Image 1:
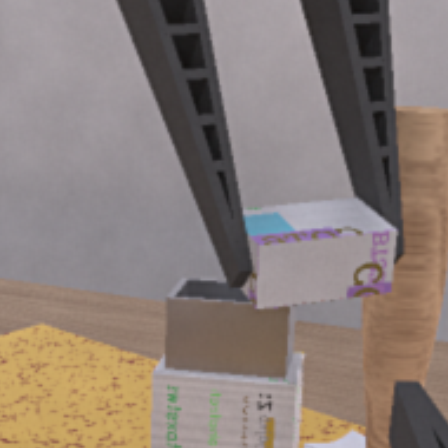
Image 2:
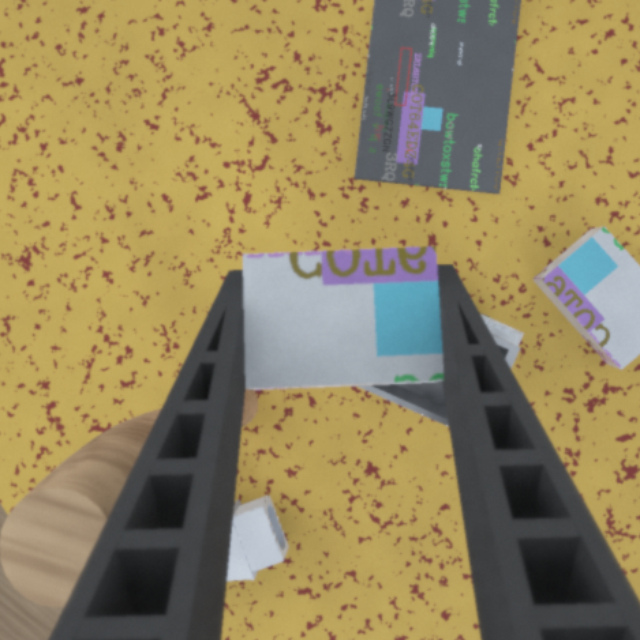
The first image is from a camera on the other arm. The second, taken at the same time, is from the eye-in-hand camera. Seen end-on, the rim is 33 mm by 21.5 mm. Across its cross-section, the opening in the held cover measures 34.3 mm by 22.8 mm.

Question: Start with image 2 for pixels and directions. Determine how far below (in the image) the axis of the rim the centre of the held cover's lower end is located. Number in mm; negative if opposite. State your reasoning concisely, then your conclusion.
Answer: Leading end at [342, 325], rim at [428, 362]
Gap along the axis ≈ 4.1 mm
Pushed straight on, it lands at [343, 323]
Its miss has a component of 38.4 px up in the image
Scale that way ≈ 4.67 px/mm
Offset = 38.4 / 4.67 = 8.2 mm
Answer: -8.2
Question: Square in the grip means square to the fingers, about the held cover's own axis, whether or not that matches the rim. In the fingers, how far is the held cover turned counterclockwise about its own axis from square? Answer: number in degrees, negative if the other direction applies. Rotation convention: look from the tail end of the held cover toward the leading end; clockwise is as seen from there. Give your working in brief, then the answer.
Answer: Across its leading end, its midline runs from [254, 328] to [430, 321]
Square in the fingers, that would run from [254, 327] to [430, 322]
So it's rolled about 1° counterclockwise
Answer: 1
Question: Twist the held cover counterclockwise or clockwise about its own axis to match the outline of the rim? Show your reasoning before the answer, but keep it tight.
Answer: Across its leading end, its midline runs from [254, 328] to [430, 321]
Matched to the rim, that would run from [262, 289] to [423, 360]
So it's rolled about 26° counterclockwise
Answer: clockwise
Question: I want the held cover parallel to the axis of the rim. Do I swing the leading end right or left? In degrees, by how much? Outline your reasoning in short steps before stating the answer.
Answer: Leading end at [342, 325]
10 mm back along its center line: [342, 320]
If it were straight, that would be at [339, 328]
The difference has a component of 3.1 px right
At about 5.05 px/mm, that's 3.1 / 5.05 = 0.6 mm
Its tail end leans asin(0.6 / 10) = 3° that way, so its leading end points left
Answer: right, 3 degrees
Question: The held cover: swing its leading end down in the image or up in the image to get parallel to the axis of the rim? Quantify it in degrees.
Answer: up, 9 degrees
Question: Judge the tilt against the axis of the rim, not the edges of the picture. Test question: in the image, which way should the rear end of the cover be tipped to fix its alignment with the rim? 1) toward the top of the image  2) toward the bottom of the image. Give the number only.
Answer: 2
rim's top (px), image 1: [233, 291]
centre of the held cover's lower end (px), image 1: [307, 282]
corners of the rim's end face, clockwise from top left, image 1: [182, 277], [297, 285], [289, 306], [166, 297]
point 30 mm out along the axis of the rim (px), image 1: [237, 181]
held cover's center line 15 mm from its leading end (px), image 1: [310, 229]
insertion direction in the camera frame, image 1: [-0.02, 0.94, 0.34]
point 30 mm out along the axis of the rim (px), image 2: [435, 381]
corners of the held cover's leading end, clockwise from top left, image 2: [252, 268], [426, 261], [434, 382], [255, 390]
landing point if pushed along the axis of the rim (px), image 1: [306, 296]
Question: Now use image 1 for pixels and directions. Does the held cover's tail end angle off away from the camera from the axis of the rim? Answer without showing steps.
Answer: no
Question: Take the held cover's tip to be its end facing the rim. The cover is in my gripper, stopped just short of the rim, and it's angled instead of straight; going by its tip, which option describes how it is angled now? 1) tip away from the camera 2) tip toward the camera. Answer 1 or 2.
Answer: 1
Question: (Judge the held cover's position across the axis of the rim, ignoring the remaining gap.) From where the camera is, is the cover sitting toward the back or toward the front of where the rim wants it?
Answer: front
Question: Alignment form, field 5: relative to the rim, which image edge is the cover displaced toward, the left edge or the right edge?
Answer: Right edge
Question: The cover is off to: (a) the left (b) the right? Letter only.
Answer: b
